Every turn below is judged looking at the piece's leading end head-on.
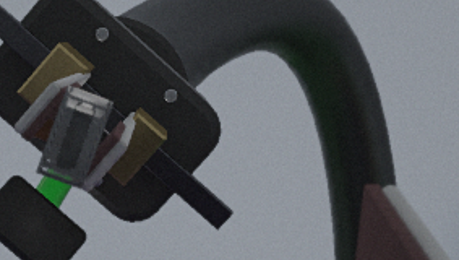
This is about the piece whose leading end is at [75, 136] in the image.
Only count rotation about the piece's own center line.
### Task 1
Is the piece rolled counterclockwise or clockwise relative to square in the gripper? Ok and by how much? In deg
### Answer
Counterclockwise, 21°
